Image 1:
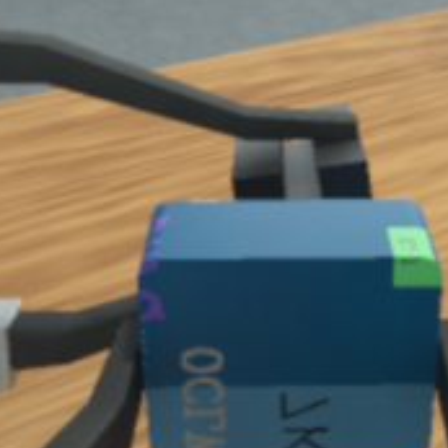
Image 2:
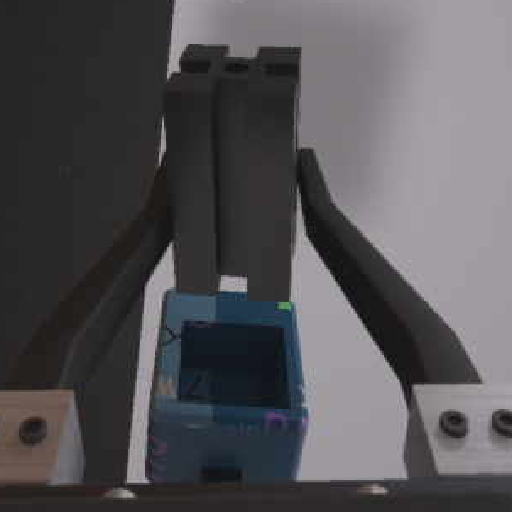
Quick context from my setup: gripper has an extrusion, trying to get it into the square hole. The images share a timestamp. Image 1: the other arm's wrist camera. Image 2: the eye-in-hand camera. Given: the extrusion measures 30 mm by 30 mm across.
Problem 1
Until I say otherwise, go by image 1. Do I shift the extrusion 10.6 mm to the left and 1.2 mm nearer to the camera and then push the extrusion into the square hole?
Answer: No. Swing the extrusion's back end 6.3° nearer to the camera, pivoting on its leading end. Turn it 8.1° anticlockwise, as seen from its back end. Then make that move, and slide it straight in.
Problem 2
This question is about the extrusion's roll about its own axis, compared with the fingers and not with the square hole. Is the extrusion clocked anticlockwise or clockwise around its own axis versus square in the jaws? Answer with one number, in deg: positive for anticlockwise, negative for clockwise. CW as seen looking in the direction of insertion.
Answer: -8.1
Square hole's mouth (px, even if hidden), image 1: (260, 289)
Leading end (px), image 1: (308, 234)
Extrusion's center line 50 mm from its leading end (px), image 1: (301, 173)
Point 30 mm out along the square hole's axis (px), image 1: (260, 226)
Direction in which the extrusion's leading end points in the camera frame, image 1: [0.02, 0.35, -0.94]
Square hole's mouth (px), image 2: (233, 361)
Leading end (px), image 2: (239, 261)
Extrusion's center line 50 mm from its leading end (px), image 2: (236, 100)
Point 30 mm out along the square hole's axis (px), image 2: (244, 278)
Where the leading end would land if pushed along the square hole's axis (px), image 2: (230, 334)
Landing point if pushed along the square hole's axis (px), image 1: (313, 292)
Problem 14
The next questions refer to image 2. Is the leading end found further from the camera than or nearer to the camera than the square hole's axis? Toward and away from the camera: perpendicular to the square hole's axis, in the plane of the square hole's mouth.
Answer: Further
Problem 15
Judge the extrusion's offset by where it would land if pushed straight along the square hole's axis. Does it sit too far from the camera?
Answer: Yes.
